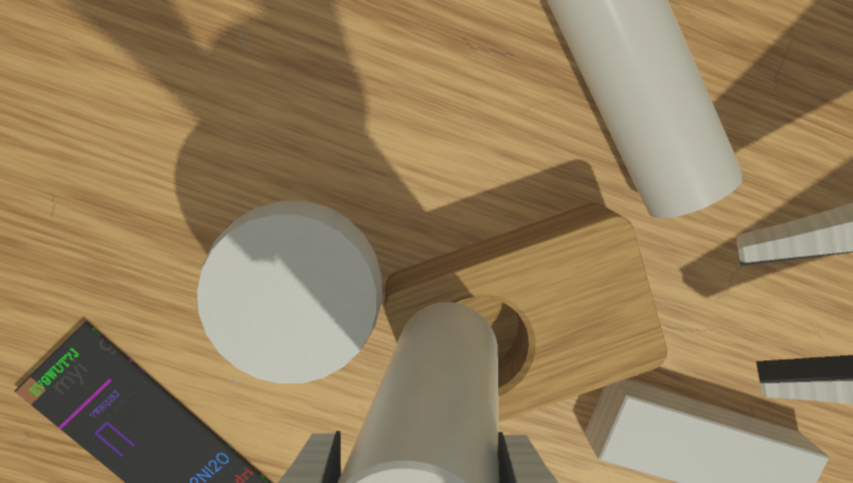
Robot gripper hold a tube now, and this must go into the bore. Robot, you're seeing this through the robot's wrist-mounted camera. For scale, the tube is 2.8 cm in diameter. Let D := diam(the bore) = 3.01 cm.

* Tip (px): (448, 349)
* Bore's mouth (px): (479, 348)
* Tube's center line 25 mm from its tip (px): (441, 385)
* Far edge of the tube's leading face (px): (460, 394)
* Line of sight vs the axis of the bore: 23.4°
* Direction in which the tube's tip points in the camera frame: [0.10, -0.19, 0.98]
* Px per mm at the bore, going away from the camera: 3.2
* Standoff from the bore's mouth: 5 mm
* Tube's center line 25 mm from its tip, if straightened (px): (456, 388)
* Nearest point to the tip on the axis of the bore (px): (481, 354)
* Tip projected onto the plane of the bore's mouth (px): (446, 343)
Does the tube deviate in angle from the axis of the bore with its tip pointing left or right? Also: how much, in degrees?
Right, 7.8°
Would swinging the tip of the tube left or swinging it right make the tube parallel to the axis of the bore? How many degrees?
Left, 7.8°
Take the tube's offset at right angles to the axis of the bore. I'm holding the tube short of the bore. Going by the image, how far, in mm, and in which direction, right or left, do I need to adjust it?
9 mm, right
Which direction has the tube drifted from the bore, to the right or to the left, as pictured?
It has drifted to the left.
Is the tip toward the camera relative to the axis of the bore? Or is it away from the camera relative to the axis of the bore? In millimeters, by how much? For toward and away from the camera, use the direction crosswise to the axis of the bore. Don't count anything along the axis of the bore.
Toward, 4 mm
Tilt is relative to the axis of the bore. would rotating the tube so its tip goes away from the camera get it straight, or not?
no
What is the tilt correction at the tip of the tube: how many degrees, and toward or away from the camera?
4.5° toward the camera
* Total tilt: 9.0°
